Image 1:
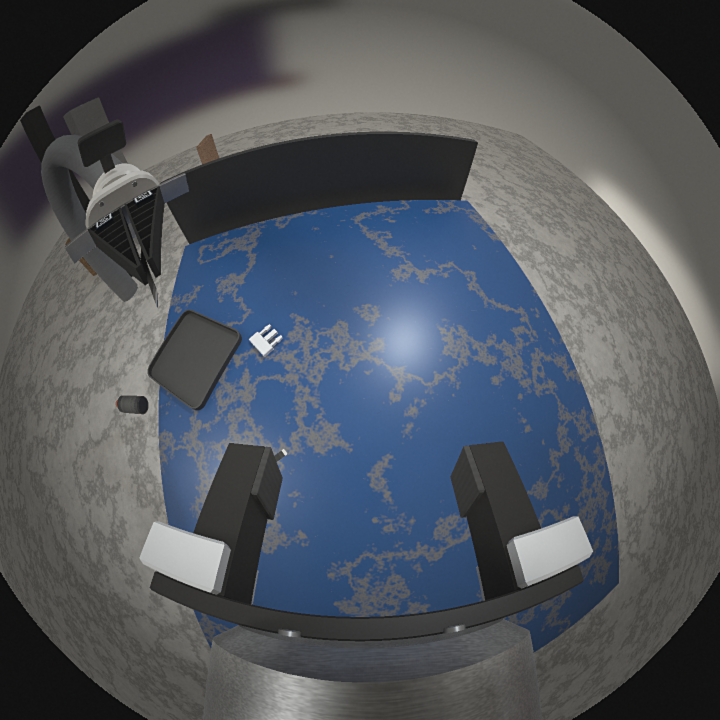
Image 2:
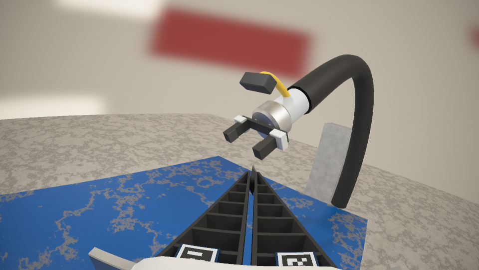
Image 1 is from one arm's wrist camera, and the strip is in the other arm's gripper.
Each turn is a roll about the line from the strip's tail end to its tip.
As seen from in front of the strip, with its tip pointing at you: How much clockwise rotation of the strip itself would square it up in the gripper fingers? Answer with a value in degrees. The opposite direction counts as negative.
-28.7
